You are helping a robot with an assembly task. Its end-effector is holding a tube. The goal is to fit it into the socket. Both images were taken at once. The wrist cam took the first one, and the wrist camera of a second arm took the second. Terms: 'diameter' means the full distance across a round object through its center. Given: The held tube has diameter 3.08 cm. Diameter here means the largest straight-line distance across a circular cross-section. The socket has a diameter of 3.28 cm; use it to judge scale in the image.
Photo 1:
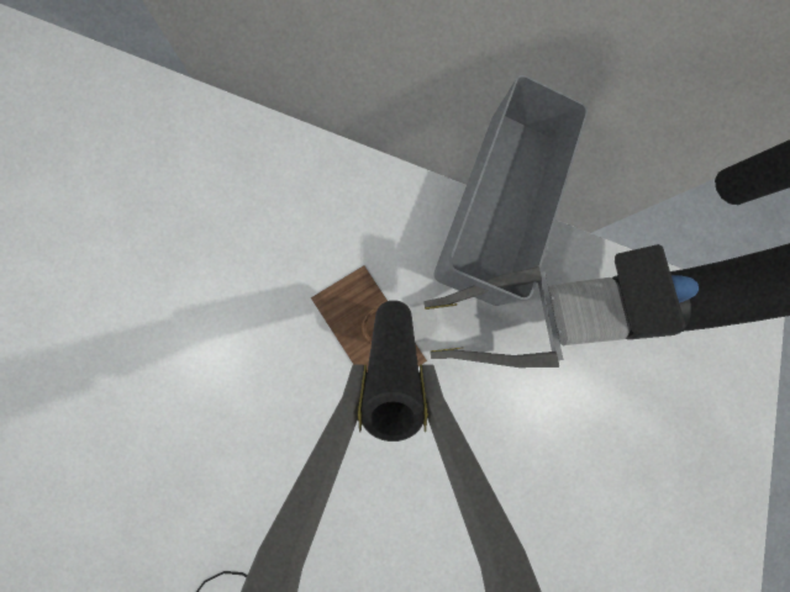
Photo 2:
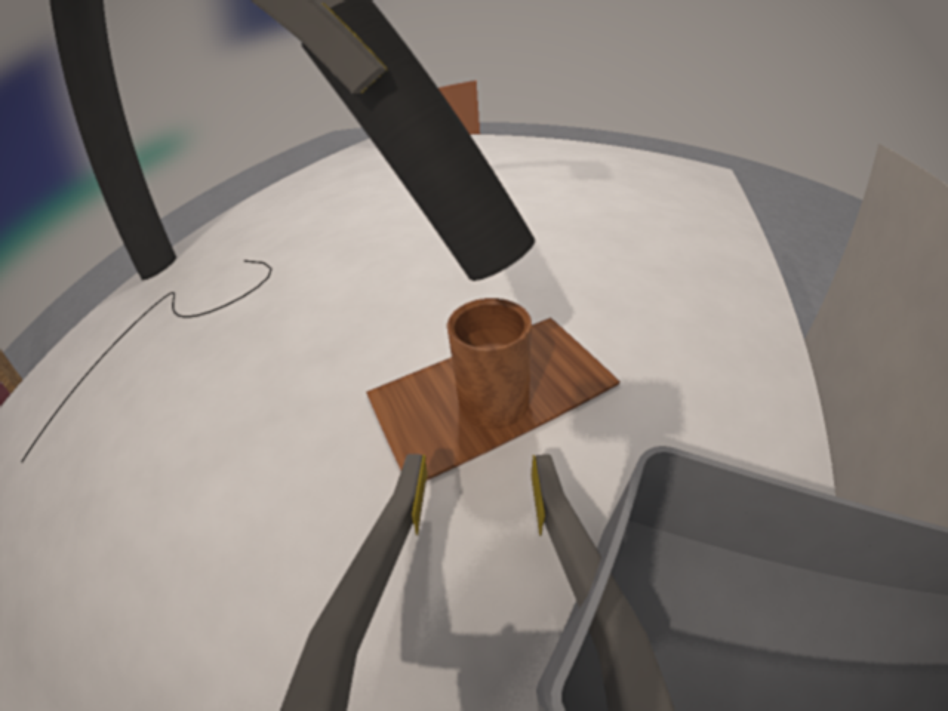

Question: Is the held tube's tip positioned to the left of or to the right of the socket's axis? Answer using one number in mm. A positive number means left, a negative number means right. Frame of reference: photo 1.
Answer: -5.3

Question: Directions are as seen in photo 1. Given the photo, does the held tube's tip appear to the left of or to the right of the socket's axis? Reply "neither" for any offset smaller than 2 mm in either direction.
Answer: right

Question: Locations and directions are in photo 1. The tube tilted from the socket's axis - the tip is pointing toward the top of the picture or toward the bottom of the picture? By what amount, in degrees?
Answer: 29° up

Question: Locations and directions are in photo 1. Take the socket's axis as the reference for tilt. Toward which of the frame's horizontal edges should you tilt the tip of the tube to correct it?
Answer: Toward the bottom edge

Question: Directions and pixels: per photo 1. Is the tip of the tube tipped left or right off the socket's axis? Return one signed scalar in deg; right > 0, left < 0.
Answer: +7

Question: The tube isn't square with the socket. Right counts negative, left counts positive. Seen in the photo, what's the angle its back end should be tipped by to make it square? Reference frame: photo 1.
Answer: -7°

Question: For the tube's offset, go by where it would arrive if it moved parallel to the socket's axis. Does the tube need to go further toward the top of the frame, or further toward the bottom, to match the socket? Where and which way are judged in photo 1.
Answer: Further toward the bottom

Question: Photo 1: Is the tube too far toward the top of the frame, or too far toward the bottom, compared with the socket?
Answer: Too far toward the top
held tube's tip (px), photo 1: (393, 316)
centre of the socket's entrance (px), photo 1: (383, 326)
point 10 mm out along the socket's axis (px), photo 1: (384, 326)
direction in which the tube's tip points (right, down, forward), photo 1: [0.00, -0.36, 0.93]
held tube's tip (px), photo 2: (501, 257)
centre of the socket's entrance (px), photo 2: (489, 321)
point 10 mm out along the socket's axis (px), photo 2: (487, 303)
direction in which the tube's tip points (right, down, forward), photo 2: [0.53, 0.71, 0.46]
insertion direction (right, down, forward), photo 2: [0.06, 0.72, 0.69]
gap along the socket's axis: 36.4 mm
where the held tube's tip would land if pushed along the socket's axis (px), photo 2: (503, 328)
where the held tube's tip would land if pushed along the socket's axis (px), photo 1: (388, 319)
